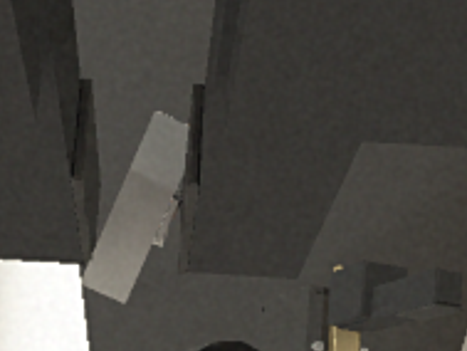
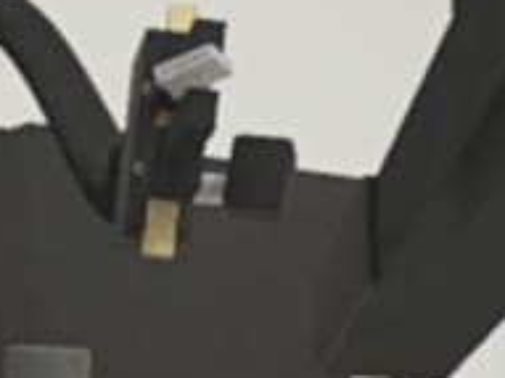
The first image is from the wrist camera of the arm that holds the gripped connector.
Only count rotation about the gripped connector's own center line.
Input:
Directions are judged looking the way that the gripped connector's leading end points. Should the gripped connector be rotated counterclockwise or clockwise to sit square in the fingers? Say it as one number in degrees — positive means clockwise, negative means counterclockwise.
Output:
-20
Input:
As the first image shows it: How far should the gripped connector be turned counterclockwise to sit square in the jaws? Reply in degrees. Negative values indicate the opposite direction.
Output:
+20
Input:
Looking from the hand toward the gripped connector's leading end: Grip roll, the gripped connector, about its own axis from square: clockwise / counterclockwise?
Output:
Clockwise
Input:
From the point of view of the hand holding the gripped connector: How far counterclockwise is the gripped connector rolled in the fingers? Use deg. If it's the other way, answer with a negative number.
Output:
-20
